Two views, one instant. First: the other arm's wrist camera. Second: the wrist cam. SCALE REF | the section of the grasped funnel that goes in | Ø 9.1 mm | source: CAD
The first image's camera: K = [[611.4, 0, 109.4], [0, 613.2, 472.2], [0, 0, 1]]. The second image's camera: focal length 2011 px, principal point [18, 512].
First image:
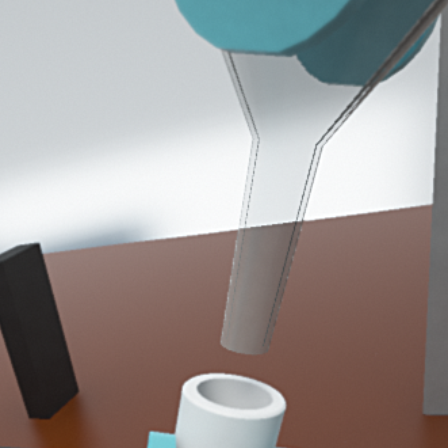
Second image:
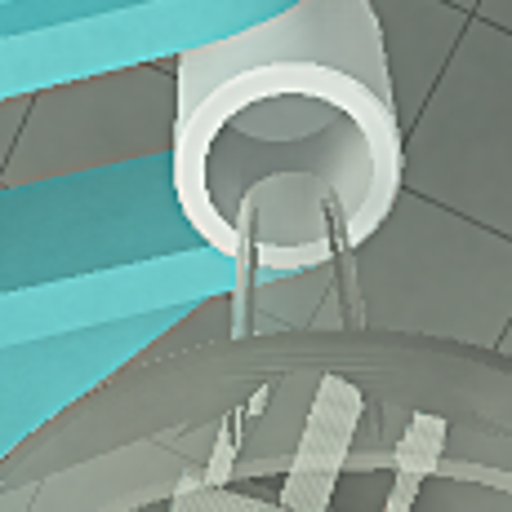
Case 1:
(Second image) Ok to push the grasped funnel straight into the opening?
Yes. It's lined up and straight, so slide it straight in.
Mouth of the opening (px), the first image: [234, 393]
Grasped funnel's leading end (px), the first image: [244, 346]
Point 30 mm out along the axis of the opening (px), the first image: [277, 188]
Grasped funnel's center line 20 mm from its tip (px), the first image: [274, 205]
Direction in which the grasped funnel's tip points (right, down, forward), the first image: [-0.09, 0.85, 0.52]
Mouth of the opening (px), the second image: [288, 171]
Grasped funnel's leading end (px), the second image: [291, 218]
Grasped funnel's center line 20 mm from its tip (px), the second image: [301, 361]
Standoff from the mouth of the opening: 7.9 mm
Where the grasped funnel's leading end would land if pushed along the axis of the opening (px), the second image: [288, 171]
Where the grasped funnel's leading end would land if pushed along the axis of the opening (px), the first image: [234, 393]
